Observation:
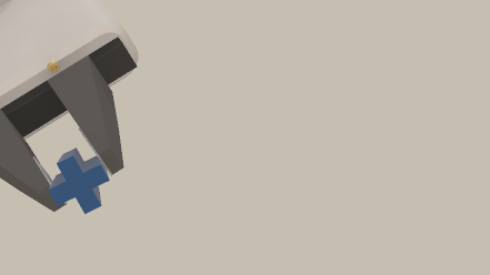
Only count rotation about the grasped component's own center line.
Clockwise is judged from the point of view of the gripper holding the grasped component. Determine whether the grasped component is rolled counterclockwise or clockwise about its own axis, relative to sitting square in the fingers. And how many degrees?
Counterclockwise, 6.3°
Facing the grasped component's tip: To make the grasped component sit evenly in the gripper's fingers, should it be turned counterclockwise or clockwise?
Counterclockwise
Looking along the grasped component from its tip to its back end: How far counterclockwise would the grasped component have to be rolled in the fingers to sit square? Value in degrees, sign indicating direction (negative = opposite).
6.3
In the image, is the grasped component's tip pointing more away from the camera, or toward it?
Toward
